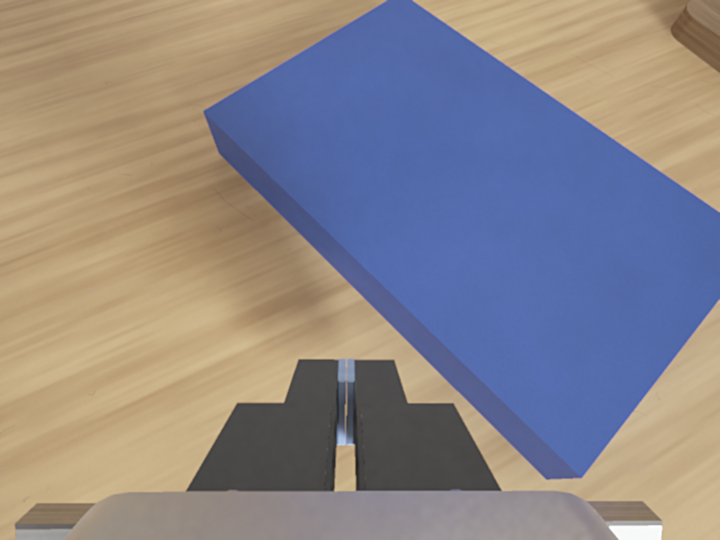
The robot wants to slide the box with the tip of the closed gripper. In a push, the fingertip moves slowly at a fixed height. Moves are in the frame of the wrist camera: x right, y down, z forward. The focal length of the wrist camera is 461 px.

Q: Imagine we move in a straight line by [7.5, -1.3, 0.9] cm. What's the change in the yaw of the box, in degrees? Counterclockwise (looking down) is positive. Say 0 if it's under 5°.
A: 22

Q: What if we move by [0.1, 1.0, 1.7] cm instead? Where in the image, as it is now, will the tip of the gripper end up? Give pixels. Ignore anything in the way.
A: [351, 402]

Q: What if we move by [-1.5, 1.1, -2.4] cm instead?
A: [289, 448]
